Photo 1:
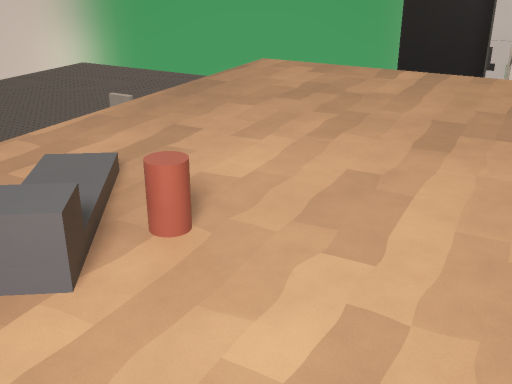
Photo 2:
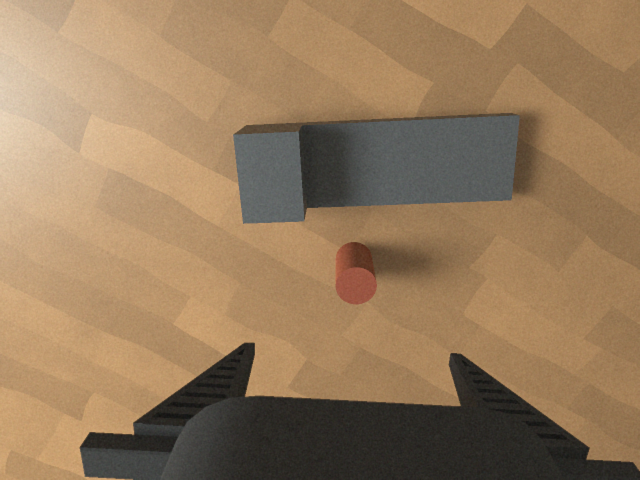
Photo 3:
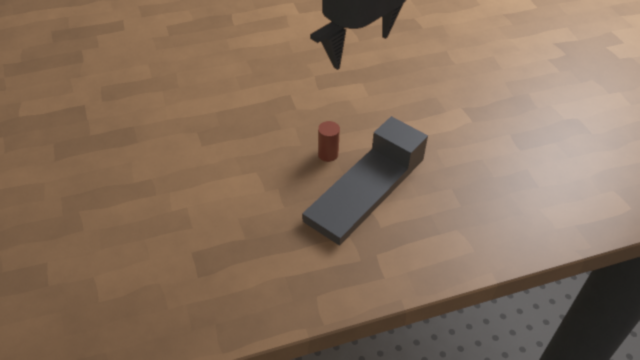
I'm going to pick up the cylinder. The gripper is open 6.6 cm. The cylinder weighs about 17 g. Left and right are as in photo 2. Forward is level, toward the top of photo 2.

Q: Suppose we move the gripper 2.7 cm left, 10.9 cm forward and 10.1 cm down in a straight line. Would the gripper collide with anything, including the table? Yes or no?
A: No
